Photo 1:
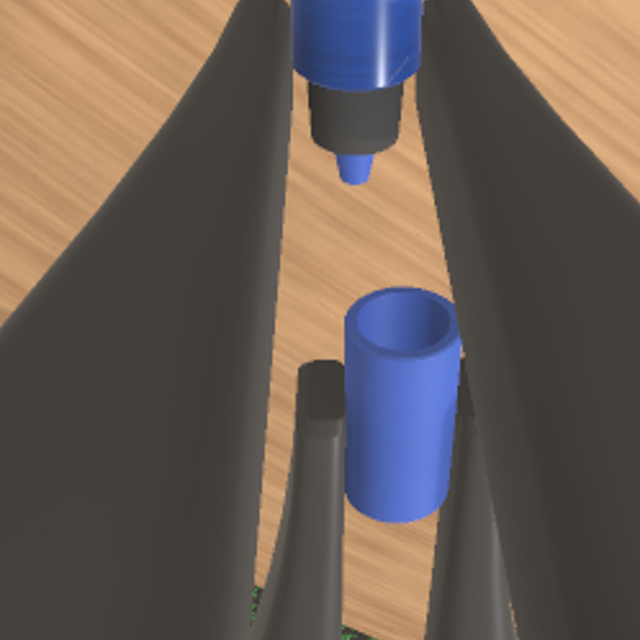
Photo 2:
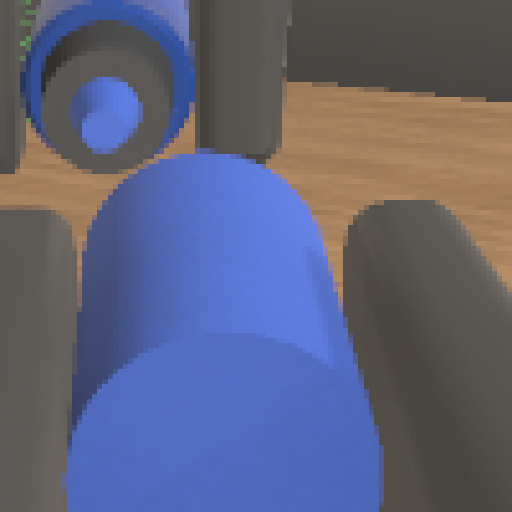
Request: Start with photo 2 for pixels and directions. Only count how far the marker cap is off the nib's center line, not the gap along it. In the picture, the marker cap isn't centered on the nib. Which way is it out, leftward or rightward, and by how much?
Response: Rightward, 7.0 mm
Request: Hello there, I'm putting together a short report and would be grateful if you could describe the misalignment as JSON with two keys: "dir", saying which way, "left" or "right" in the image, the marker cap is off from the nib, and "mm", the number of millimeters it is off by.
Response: {"dir": "right", "mm": 7.0}
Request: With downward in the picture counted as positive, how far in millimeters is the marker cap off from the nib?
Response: +3.0 mm
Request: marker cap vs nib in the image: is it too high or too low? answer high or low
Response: low
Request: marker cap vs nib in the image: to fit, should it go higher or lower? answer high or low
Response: high
